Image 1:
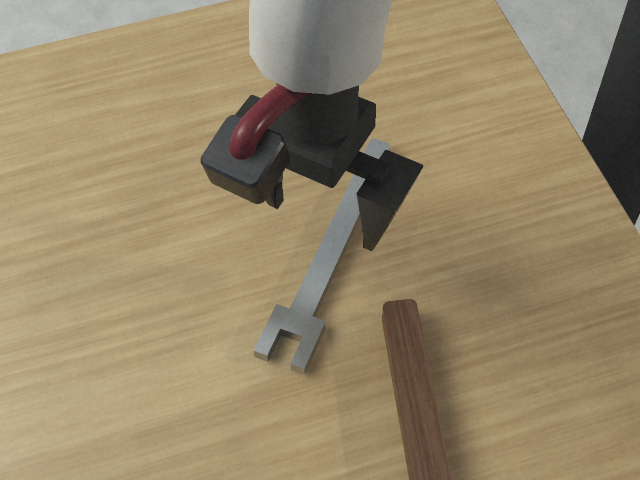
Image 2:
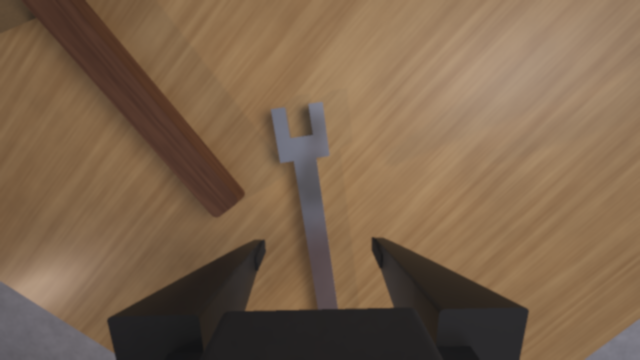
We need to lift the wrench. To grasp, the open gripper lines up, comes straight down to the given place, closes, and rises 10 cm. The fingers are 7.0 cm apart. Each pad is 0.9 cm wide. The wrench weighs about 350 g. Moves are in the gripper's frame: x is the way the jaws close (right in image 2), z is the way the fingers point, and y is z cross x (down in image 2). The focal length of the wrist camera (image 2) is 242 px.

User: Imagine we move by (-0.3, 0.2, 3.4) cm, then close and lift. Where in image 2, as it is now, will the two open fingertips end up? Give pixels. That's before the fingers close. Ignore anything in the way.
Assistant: (271, 227) and (358, 225)

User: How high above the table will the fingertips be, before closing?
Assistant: 1.7 cm

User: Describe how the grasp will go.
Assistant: The fingers miss it, and close on air.

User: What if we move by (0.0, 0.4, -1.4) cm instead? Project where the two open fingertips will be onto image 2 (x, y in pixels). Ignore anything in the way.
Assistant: (261, 263) and (376, 261)

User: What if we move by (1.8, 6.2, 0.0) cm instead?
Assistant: (296, 325) and (393, 323)
